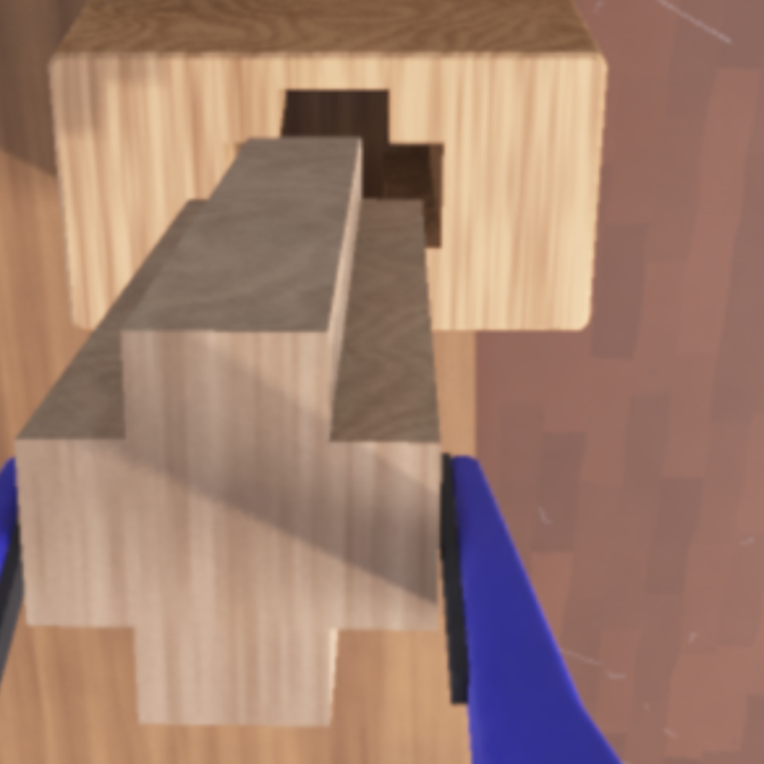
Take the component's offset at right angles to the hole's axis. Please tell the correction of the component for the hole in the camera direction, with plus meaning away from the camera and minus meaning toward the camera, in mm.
+2.6 mm
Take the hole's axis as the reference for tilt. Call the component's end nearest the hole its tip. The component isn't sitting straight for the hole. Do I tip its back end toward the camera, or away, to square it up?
Away
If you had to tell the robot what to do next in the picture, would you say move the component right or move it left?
I'd say move it right.
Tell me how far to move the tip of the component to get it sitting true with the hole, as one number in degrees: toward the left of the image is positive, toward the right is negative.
2°
